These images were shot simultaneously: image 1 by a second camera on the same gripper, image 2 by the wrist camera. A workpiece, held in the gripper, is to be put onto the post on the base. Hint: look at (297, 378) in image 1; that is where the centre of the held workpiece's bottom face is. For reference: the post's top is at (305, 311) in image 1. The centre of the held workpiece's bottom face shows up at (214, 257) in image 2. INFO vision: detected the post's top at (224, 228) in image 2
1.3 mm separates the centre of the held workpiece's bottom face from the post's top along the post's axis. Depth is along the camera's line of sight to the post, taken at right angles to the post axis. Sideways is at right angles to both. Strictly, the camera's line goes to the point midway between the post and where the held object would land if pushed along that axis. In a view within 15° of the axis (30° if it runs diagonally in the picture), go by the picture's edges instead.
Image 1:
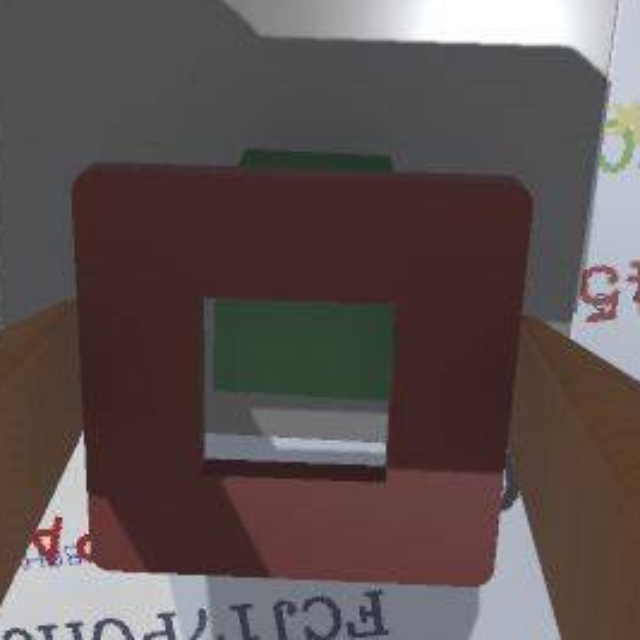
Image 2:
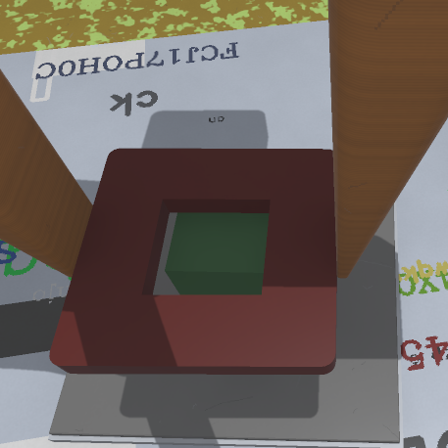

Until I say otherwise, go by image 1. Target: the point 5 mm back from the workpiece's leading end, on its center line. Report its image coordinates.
(295, 392)
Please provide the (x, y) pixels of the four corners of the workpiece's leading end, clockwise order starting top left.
(79, 160), (529, 175), (488, 568), (98, 551)
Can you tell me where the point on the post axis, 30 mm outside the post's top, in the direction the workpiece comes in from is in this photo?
(295, 403)
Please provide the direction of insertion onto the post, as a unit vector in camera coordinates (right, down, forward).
[0.04, -0.40, 0.92]
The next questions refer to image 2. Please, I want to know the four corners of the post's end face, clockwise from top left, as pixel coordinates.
(182, 188), (278, 189), (269, 272), (164, 270)
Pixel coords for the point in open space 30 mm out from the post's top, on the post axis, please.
(187, 132)
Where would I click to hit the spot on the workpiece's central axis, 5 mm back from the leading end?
(209, 244)
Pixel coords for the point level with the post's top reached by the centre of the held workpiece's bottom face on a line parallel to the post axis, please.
(216, 260)
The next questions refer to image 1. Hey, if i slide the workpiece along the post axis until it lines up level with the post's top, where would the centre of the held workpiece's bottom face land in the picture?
(297, 374)
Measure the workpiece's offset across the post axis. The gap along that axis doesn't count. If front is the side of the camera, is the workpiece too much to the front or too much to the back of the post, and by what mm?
Too much to the back, 9 mm.
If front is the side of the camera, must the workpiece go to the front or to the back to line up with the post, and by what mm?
To the front, 9 mm.
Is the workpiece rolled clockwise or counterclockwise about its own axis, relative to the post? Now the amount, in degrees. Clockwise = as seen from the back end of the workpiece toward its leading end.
counterclockwise, 1°
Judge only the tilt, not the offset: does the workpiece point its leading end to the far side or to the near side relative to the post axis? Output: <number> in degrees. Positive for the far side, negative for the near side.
0
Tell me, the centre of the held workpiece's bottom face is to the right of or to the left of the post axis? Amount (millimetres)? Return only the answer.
0 mm
